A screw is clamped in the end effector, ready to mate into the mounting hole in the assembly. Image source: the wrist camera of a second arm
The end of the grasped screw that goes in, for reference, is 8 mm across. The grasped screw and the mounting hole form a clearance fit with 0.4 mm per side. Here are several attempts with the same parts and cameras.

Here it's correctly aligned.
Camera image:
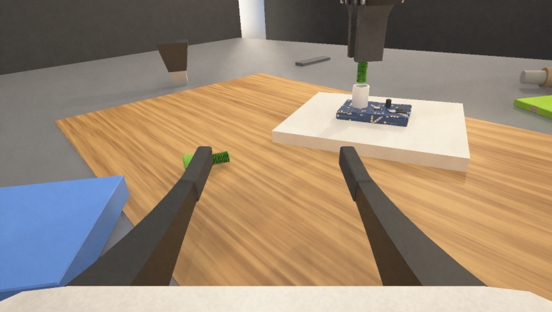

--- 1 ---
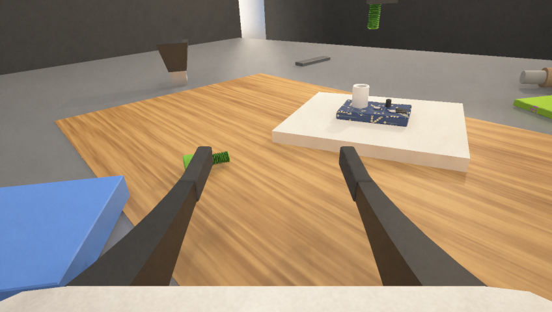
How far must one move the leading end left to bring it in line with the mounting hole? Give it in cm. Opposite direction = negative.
0.5
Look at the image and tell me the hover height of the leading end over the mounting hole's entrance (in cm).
4.3 cm
